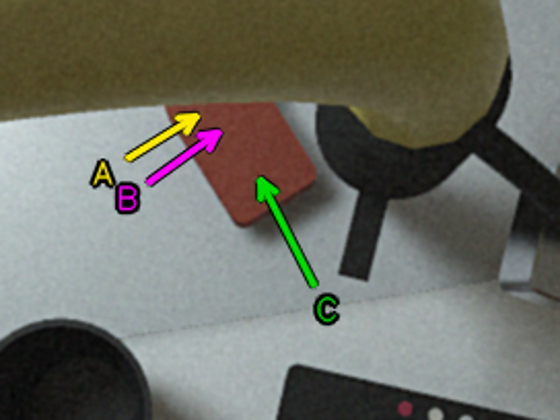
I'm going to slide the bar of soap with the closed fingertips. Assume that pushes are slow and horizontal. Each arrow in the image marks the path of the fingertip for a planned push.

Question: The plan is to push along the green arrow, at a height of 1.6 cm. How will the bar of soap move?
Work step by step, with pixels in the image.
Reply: The push goes from [313, 284] to [260, 180].
In the image, it goes mostly up.
The center of mass is at [240, 143].
The push's line passes through the center of mass.
Pushing up, through the center of mass, slides it with almost no turn.
Answer: It slides along with almost no turn.
